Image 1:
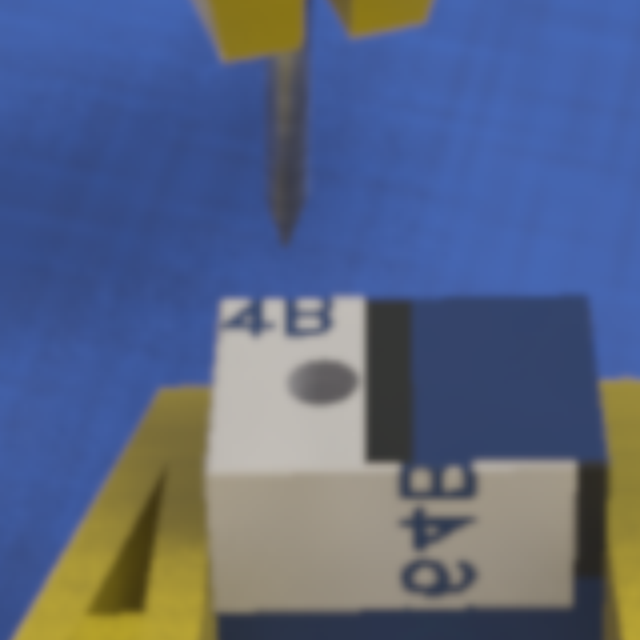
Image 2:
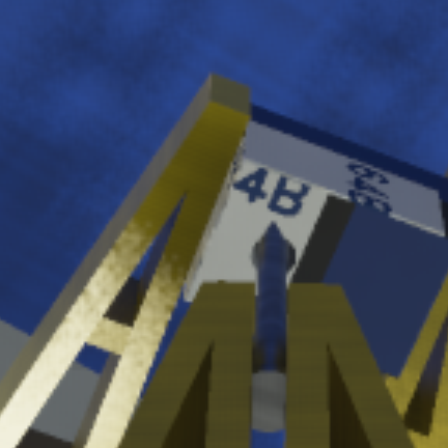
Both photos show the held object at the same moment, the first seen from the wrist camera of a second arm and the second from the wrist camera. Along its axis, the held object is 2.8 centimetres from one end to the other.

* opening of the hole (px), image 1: (322,382)
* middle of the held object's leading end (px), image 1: (285,245)
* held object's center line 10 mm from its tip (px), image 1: (287,119)
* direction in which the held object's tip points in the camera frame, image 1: [-0.05, 0.79, 0.61]
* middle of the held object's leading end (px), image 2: (273,222)
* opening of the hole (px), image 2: (273,256)
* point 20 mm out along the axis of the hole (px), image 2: (269,350)
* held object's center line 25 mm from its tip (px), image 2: (269,378)
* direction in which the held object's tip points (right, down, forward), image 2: [0.02, -0.43, 0.90]
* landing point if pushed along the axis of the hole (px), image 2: (274,198)
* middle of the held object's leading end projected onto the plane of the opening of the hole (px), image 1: (288,324)
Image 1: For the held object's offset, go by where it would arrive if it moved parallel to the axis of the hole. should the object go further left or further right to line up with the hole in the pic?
further right
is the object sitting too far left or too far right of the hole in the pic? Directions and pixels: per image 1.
too far left
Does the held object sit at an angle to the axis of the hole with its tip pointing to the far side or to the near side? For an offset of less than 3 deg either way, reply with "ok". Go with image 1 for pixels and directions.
far side
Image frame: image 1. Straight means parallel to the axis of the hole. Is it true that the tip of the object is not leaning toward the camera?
Yes
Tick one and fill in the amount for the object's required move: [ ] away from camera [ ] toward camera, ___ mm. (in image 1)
Toward camera, 5.9 mm
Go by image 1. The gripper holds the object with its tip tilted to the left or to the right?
The tip is tilted to the left.
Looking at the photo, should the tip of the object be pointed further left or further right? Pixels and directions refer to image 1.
It should be pointed further right.
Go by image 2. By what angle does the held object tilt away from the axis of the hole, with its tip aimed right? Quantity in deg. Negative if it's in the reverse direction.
-1
